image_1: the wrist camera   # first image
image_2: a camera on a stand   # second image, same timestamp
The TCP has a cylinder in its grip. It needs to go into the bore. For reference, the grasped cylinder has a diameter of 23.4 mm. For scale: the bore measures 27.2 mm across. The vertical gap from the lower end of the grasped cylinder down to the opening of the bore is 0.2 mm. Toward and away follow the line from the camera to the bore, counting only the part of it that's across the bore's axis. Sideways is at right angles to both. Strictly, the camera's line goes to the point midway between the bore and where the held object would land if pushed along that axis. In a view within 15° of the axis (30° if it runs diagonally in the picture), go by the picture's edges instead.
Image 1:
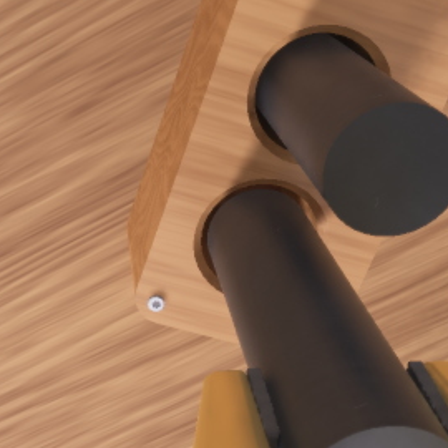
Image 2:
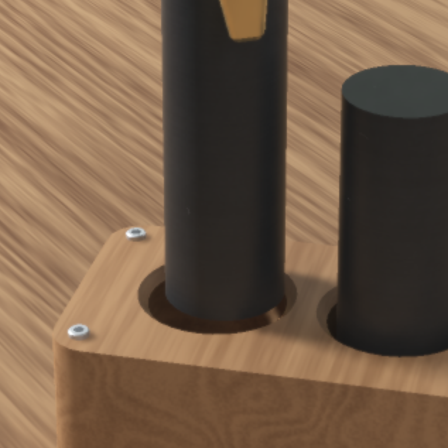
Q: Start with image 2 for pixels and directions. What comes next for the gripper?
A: Shift the cylinder 1 mm left. Then slide it straight in.
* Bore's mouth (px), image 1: (260, 242)
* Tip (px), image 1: (258, 236)
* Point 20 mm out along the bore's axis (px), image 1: (279, 281)
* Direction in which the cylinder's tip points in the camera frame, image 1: [0.00, -0.38, 0.92]
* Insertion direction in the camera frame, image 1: [0.00, -0.39, 0.92]
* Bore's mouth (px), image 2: (217, 292)
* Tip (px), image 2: (224, 289)
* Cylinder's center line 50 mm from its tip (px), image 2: (224, 55)
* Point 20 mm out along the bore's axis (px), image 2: (216, 201)
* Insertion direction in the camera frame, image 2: [0.00, 0.91, 0.41]
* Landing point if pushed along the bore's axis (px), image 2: (224, 290)
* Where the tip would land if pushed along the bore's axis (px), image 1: (257, 236)
